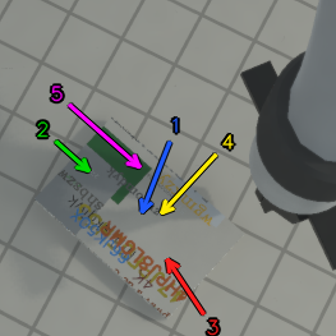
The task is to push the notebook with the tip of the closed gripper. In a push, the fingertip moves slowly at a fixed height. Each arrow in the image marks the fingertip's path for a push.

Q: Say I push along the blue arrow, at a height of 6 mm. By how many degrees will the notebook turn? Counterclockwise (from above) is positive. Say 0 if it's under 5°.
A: 0
